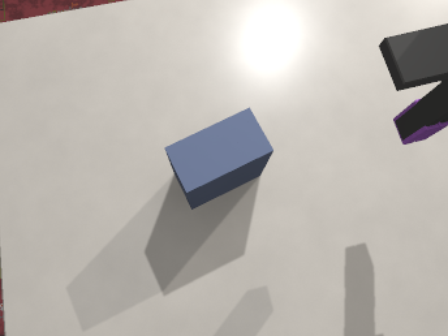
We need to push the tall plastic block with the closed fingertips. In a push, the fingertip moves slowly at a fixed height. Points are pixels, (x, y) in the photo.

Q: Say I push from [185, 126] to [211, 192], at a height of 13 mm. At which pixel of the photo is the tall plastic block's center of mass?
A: [217, 163]

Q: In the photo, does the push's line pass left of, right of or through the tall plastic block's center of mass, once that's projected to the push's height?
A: Left of it

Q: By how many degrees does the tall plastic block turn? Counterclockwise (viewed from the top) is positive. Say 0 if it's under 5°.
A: 51
